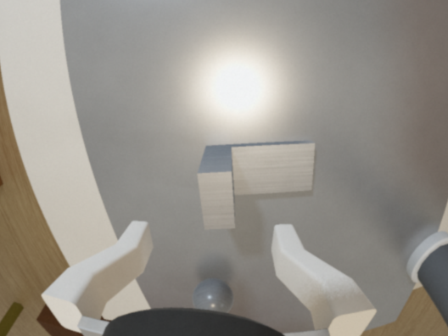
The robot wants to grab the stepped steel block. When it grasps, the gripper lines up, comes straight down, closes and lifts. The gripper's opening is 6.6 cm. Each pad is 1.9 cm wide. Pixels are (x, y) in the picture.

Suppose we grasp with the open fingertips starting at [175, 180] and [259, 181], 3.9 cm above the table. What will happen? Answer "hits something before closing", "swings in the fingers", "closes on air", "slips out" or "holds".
holds
